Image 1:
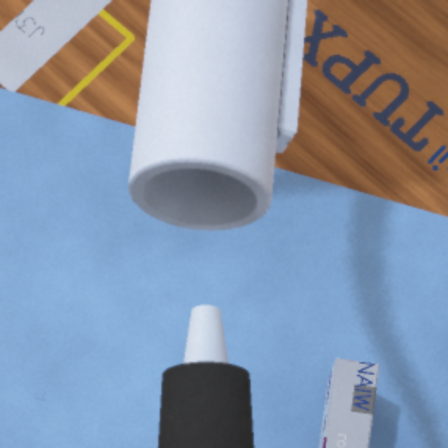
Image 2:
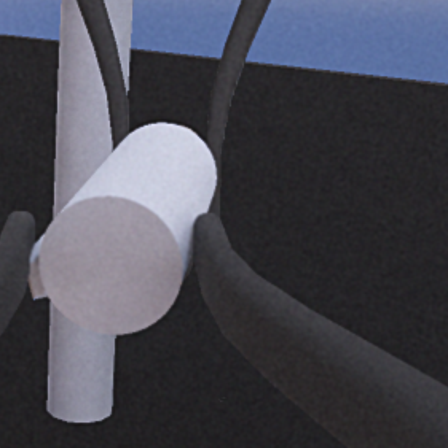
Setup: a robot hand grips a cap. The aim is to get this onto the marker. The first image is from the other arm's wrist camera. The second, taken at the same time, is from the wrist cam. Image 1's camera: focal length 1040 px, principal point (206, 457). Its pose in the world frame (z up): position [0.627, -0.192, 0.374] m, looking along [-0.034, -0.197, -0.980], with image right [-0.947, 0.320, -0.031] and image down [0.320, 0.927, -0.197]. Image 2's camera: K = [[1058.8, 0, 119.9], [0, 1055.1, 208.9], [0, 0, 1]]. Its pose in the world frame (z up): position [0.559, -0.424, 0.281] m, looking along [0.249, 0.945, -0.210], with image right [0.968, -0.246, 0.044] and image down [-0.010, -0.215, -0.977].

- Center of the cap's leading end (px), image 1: (199, 198)
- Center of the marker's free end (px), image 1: (206, 310)
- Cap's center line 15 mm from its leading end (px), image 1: (210, 96)
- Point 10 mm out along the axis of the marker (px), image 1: (206, 247)
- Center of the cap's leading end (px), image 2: (163, 175)
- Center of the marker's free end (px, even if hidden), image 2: (158, 273)
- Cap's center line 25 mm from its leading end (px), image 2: (142, 211)
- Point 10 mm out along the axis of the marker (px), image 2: (155, 290)
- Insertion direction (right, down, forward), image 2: [0.08, -0.24, 0.97]
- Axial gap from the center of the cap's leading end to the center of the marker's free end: 7.4 mm
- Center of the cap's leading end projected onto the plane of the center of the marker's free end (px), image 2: (164, 166)
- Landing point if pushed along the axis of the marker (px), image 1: (199, 251)
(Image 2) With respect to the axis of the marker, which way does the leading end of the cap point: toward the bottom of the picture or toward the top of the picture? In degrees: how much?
1 degree up
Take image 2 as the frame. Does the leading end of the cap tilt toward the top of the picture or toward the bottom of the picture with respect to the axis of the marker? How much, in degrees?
1 degree up
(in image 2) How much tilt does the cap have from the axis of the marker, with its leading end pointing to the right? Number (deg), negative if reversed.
5
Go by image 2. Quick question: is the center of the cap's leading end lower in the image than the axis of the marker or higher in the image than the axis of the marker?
Higher
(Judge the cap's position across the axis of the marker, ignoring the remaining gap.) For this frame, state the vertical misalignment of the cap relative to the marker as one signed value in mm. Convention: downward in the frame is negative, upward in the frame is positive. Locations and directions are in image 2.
+20.4 mm
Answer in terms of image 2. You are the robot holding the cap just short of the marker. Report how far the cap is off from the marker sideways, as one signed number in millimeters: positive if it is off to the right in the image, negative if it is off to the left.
+1.0 mm
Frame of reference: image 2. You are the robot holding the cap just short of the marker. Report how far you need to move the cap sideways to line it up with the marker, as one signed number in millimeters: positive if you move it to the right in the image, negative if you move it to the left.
-1.0 mm
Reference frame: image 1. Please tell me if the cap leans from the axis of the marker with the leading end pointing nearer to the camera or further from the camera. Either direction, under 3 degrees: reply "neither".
neither
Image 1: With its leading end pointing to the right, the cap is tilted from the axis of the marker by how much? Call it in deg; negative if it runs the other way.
-5
